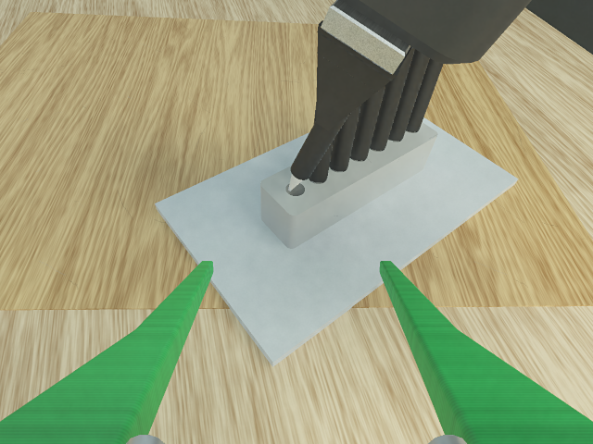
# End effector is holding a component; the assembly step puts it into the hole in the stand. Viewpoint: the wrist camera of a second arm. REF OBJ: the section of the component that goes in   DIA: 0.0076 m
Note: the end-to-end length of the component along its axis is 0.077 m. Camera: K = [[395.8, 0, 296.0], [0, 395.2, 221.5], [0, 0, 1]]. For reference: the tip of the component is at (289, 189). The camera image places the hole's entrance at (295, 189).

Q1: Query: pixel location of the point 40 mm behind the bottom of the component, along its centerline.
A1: (319, 139)
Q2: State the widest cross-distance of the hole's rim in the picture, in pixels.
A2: 19 px
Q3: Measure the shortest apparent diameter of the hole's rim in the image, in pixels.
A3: 14 px
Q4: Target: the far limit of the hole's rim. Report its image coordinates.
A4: (295, 182)
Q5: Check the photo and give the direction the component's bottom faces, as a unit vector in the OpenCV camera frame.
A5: [-0.34, 0.48, 0.81]
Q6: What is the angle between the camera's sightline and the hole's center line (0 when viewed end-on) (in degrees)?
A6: 44 deg
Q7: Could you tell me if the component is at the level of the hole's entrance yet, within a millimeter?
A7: Yes
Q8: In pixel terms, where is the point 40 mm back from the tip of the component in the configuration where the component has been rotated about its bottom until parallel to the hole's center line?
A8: (293, 126)
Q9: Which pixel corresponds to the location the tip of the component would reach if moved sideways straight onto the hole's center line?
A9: (295, 188)
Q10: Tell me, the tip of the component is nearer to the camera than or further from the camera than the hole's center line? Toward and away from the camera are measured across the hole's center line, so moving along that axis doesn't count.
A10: Nearer
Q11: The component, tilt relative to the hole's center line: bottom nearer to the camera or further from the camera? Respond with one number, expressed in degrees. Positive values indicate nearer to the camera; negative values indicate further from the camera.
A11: -8
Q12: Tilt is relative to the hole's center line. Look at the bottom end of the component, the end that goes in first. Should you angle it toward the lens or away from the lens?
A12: toward
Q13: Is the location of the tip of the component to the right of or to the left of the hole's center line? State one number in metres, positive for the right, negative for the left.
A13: -0.0029
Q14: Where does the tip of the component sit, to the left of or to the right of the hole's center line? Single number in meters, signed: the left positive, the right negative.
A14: +0.0029
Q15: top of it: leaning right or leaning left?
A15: right
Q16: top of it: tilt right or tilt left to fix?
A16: left
